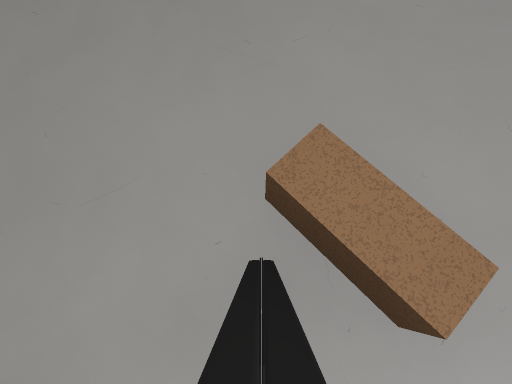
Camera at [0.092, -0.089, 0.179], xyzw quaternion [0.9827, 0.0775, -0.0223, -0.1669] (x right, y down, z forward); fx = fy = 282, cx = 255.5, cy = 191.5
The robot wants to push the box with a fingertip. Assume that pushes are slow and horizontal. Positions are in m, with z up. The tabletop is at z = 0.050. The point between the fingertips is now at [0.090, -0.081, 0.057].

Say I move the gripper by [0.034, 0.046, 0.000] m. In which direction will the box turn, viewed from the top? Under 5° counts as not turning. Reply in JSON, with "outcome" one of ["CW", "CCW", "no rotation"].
{"outcome": "CW"}
